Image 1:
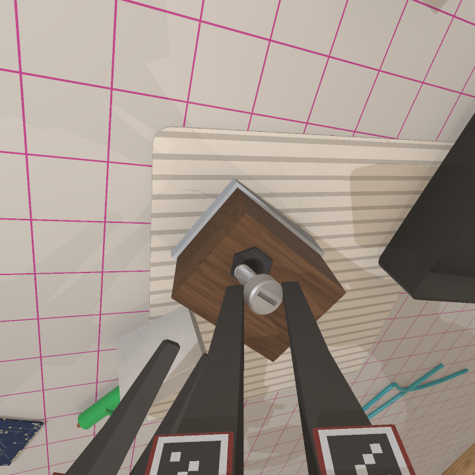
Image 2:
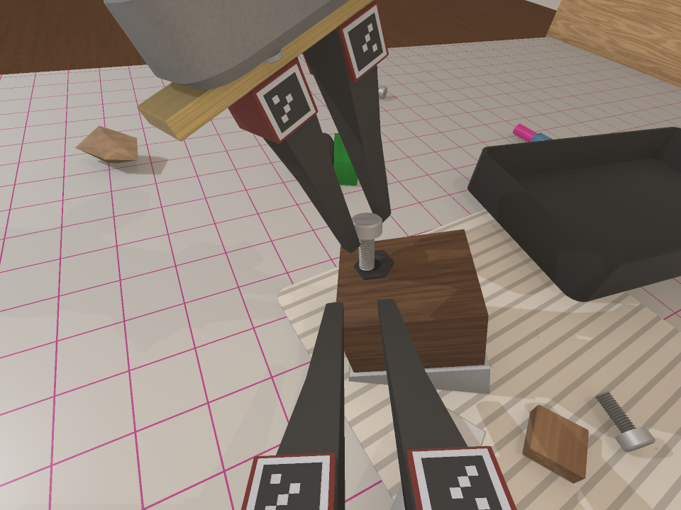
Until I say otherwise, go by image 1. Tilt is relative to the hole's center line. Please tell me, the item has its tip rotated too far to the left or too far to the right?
Too far to the left.
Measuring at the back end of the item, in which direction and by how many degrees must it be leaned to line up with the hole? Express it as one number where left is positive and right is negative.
+17°
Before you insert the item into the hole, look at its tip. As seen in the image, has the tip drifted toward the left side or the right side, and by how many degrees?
The left side, 17 degrees
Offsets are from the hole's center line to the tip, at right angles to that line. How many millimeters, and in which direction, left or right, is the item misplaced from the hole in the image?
4.8 mm, left
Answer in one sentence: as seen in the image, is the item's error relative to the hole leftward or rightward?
Its error is leftward.
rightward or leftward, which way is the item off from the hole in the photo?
leftward
